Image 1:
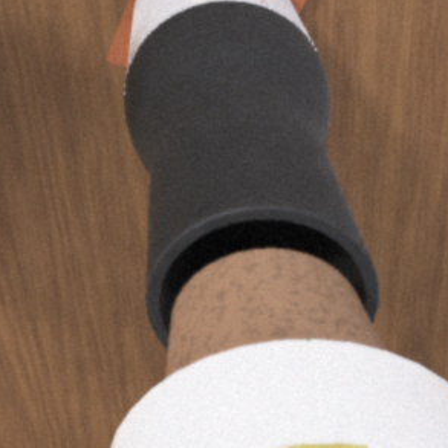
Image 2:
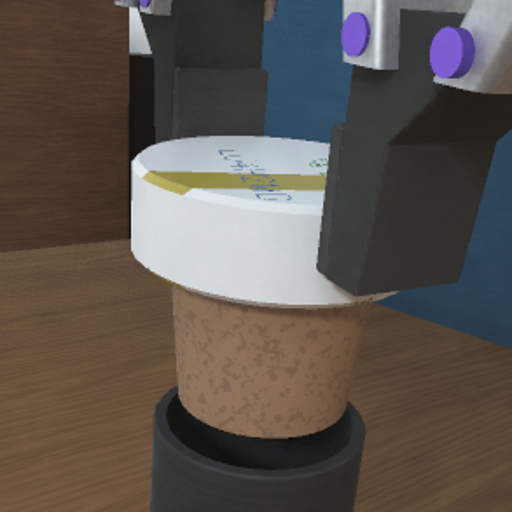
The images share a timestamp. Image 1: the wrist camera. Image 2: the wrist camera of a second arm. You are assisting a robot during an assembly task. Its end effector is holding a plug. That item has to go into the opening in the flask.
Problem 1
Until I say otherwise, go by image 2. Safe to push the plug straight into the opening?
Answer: Yes. It's lined up and straight, so push it straight in.
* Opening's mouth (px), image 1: (261, 304)
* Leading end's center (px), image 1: (265, 325)
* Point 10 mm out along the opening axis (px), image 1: (269, 351)
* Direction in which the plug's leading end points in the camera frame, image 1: [0.05, -0.41, 0.91]
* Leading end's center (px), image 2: (262, 393)
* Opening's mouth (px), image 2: (260, 416)
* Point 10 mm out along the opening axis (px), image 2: (265, 365)
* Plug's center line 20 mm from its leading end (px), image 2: (272, 285)
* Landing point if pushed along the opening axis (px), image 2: (260, 416)
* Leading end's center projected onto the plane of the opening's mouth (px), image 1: (261, 304)
